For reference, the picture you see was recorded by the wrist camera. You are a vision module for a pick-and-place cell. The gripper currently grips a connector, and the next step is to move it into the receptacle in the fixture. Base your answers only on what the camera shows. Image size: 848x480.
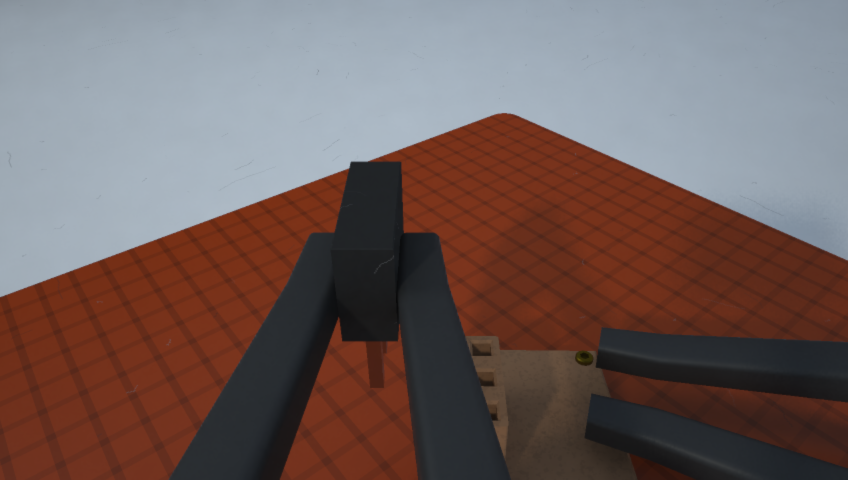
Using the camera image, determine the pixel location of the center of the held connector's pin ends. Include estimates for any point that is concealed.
[380, 348]

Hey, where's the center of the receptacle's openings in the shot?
[484, 377]

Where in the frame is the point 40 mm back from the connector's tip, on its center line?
[372, 232]

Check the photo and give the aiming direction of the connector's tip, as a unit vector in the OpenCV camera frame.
[0.00, 0.81, 0.59]

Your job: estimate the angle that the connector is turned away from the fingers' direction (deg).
90°

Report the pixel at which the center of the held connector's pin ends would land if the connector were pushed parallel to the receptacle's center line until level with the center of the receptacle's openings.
[381, 363]

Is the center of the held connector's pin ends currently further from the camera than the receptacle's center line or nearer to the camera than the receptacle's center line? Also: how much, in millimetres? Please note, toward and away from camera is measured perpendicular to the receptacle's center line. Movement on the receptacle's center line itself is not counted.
further, 5.5 mm

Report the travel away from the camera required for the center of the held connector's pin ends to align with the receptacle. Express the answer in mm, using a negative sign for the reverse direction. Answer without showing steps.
-5.5

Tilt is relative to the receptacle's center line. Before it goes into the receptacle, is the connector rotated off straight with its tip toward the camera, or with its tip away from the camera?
It's rotated with its tip away from the camera.

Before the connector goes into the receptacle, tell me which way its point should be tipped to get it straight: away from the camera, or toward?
Toward

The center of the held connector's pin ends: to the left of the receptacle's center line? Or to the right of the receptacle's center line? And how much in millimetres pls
left, 28.8 mm
